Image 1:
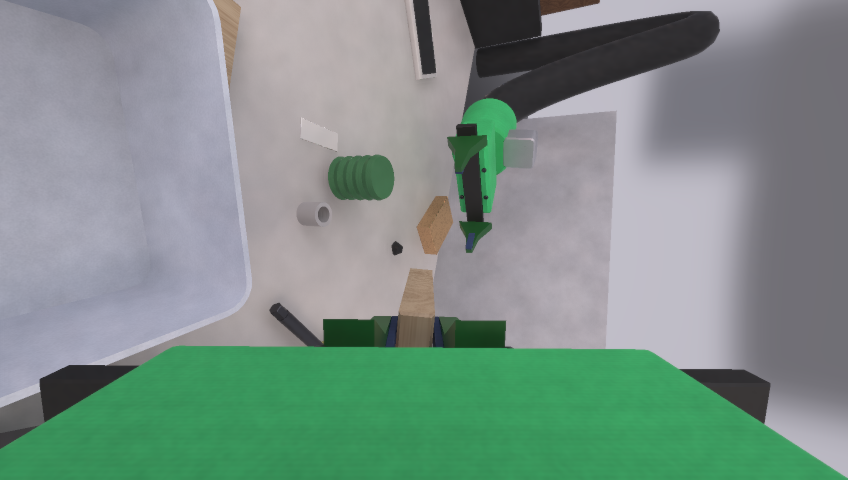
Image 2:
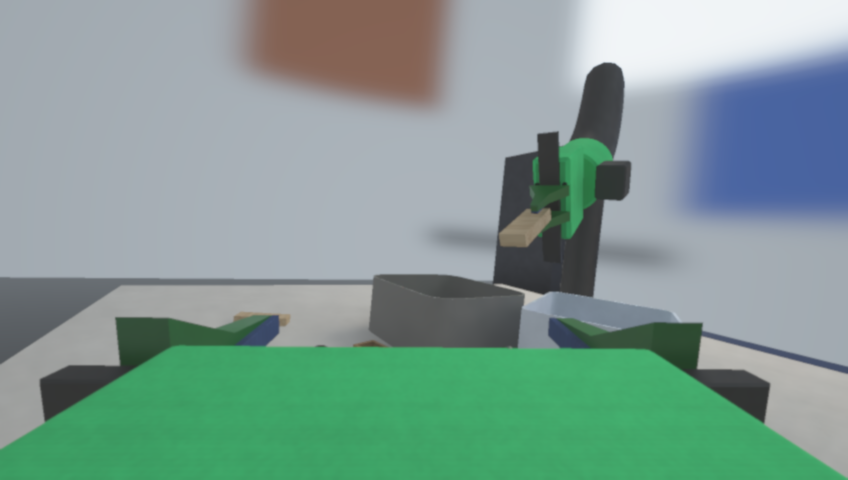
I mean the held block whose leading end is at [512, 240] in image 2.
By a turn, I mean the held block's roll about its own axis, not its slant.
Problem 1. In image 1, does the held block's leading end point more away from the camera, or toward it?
Away
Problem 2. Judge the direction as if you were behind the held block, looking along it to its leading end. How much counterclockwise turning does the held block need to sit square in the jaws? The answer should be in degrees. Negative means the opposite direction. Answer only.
+4
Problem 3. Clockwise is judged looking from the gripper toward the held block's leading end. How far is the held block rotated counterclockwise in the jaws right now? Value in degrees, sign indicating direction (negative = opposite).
-4
